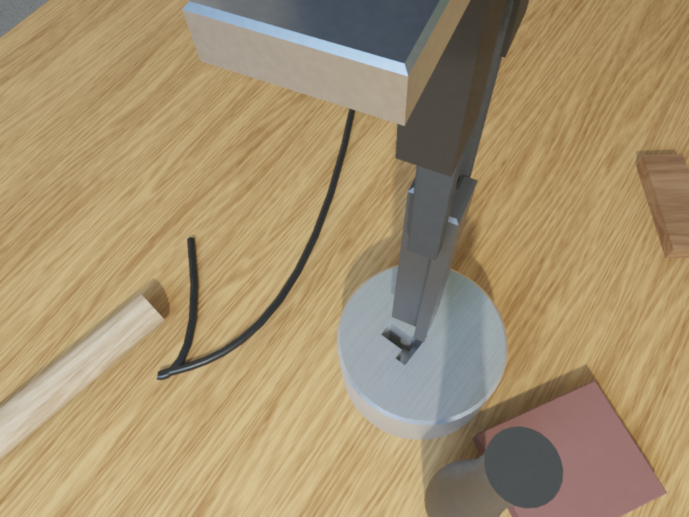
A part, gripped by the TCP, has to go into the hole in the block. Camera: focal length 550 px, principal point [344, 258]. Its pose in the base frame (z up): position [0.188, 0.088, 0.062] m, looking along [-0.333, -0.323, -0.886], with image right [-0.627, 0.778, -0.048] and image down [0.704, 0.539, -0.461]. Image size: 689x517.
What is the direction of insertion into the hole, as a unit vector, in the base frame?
[0.00, 0.00, -1.00]
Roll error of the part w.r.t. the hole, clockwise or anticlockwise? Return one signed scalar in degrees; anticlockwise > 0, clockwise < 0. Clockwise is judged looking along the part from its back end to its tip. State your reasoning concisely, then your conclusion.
Across its tip, its midline runs from [396, 312] to [428, 325]
Matched to the hole, that would run from [398, 308] to [426, 328]
So it's rolled about 14° anticlockwise
Answer: 14
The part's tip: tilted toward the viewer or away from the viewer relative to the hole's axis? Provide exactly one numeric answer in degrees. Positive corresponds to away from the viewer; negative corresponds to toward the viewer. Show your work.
Tip at [412, 318]
50 mm back along its center line: [423, 266]
If it were straight, that would be at [420, 269]
The difference has a component of 3.8 px away from the viewer
At about 2.38 px/mm, that's 3.8 / 2.38 = 1.6 mm
Its back end leans asin(1.6 / 50) = 2° that way, so its tip points toward the viewer
Answer: -2
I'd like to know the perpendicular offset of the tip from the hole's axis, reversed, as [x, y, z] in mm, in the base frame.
[5.5, -1.6, 0.0]
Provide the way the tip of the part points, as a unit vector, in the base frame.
[0.04, 0.00, -1.00]
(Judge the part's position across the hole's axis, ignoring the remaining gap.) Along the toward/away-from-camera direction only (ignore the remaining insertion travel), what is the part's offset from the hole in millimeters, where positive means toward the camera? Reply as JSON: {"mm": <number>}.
{"mm": -4.1}
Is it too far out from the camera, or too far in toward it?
Too far out from the camera, 4.1 mm.
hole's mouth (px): [400, 339]
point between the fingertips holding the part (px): [438, 217]
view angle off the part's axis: 23 degrees
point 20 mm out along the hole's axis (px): [402, 324]
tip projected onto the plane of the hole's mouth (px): [410, 332]
